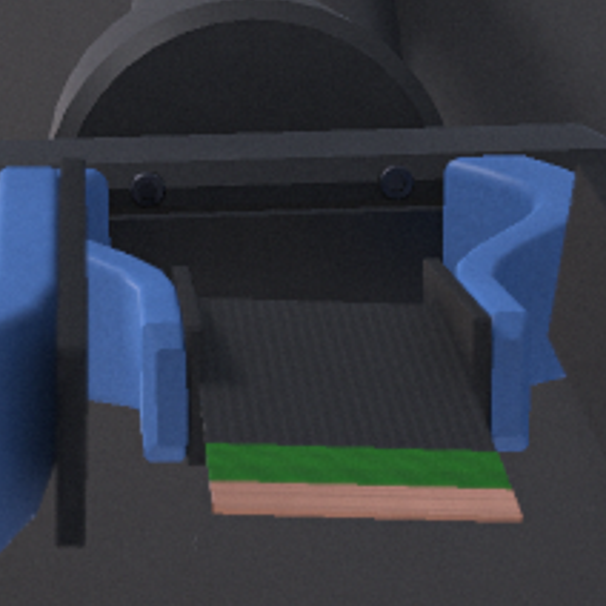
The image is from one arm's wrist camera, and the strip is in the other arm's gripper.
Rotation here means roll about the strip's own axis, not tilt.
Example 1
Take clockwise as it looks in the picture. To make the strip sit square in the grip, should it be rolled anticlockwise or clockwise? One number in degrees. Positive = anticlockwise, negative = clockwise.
4

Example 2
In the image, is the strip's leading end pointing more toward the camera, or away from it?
Toward
